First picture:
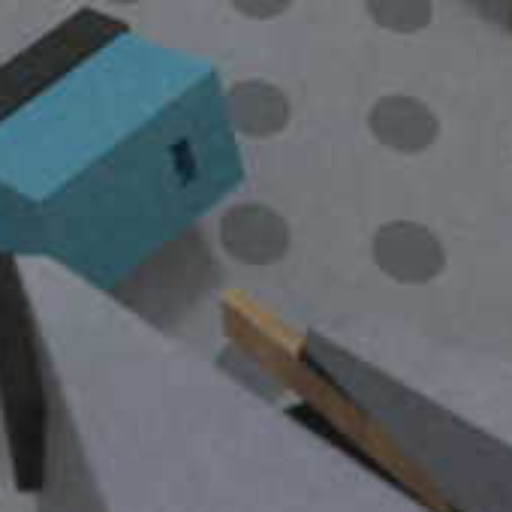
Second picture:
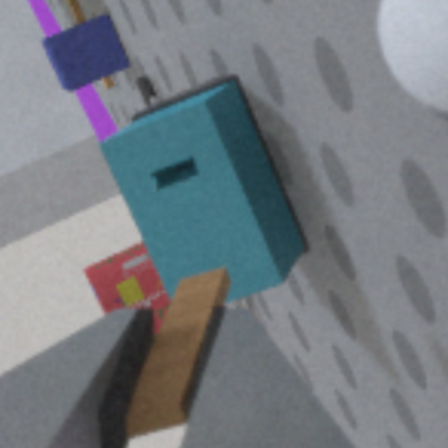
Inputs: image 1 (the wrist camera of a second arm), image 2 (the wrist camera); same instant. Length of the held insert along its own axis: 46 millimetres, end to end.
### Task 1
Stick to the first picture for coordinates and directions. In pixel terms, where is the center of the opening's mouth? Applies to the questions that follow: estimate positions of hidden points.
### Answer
(185, 163)
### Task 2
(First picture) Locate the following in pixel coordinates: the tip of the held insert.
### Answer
(229, 310)
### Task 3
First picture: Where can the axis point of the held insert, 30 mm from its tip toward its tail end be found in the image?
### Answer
(368, 422)
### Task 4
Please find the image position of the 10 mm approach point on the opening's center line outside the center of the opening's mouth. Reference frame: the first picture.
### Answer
(228, 183)
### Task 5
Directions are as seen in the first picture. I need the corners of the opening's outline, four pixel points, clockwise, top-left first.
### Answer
(171, 148), (186, 136), (198, 178), (183, 189)
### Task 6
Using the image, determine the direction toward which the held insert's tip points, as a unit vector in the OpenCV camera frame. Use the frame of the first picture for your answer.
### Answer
[-0.47, -0.46, 0.75]
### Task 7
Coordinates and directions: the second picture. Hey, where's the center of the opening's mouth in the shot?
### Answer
(175, 173)
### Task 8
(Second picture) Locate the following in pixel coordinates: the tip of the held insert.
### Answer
(205, 280)
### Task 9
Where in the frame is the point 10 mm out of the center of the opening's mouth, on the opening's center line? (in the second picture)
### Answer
(159, 187)
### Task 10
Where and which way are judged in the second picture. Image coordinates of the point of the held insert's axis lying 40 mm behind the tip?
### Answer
(163, 397)
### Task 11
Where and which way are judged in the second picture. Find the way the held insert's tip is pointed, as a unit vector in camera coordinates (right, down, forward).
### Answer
[0.05, -0.40, 0.91]
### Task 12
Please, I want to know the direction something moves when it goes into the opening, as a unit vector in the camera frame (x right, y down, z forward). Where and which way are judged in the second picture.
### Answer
[0.18, -0.33, 0.93]
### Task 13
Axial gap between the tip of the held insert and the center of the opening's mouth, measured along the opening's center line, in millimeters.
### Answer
24.6 mm
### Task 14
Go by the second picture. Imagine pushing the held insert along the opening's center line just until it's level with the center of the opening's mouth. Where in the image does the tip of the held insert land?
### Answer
(240, 238)
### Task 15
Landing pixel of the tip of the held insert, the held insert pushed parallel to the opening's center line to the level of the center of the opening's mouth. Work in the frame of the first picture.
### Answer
(123, 251)
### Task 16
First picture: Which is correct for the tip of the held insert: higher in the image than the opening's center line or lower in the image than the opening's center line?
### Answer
lower
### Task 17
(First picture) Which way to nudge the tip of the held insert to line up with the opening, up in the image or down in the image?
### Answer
up
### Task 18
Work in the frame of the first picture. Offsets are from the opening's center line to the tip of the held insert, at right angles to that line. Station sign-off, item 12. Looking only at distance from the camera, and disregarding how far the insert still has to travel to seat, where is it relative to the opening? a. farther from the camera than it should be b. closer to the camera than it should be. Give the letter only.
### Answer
b
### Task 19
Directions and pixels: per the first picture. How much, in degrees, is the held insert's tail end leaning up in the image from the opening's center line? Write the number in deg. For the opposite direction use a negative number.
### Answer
-8
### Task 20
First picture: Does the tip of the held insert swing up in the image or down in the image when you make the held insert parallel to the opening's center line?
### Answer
down
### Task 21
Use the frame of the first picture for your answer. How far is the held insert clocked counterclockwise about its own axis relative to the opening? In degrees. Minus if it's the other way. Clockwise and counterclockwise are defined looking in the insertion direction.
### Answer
-5
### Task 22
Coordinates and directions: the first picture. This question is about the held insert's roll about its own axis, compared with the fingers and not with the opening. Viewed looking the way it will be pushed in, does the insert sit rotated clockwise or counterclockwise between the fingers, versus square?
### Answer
counterclockwise
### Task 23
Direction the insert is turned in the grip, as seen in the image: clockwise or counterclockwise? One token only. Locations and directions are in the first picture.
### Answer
counterclockwise
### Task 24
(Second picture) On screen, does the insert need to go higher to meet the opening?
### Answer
Yes
